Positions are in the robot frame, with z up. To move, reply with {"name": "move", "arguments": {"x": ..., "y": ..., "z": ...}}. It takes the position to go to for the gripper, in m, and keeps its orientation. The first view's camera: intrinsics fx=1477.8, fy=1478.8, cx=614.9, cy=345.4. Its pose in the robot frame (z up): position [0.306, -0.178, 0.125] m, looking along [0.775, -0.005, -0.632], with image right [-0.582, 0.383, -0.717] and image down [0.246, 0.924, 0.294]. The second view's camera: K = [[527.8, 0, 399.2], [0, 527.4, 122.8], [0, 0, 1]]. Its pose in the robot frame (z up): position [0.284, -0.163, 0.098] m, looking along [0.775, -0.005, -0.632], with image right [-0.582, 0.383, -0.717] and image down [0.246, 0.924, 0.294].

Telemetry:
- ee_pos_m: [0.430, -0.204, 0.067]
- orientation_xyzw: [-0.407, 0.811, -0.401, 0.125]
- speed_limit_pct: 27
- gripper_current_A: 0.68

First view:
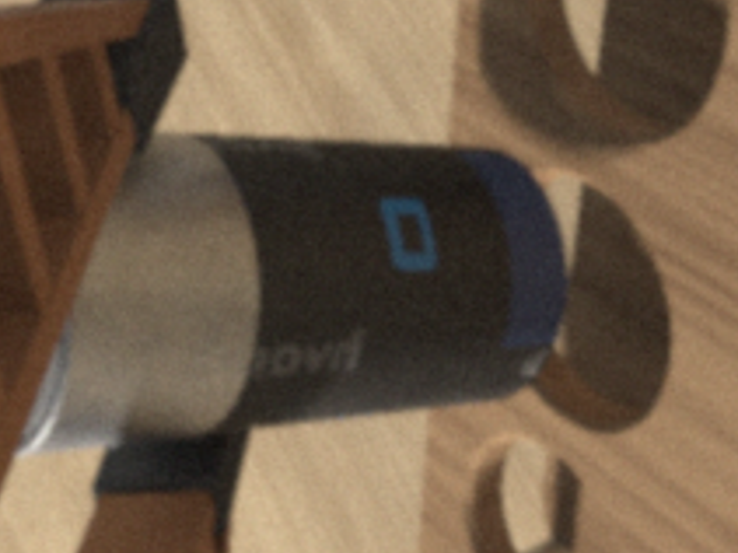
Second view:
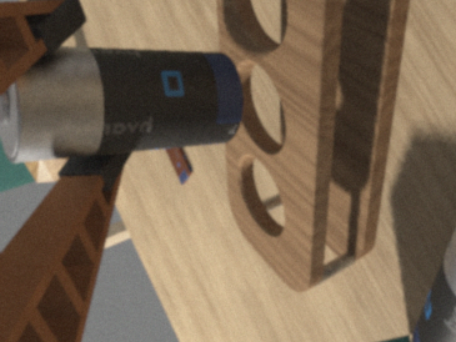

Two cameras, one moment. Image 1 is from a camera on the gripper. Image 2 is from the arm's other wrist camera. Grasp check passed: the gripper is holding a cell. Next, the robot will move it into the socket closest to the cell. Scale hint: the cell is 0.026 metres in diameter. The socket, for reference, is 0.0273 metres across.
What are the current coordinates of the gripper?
[0.430, -0.204, 0.067]
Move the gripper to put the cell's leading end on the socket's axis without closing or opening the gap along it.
{"name": "move", "arguments": {"x": 0.430, "y": -0.198, "z": 0.067}}
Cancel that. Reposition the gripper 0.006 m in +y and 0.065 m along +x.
{"name": "move", "arguments": {"x": 0.495, "y": -0.198, "z": 0.067}}
